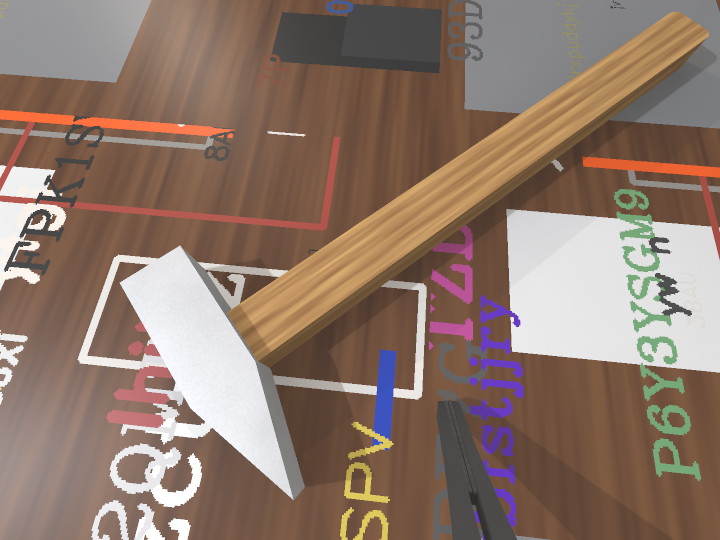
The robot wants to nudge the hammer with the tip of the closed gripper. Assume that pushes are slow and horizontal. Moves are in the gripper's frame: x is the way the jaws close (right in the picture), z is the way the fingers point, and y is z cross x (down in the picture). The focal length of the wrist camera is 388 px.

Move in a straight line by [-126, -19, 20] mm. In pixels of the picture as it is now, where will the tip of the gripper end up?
[102, 328]

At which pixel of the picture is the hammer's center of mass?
[266, 318]

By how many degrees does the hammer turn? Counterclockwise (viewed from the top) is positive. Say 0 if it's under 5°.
-50
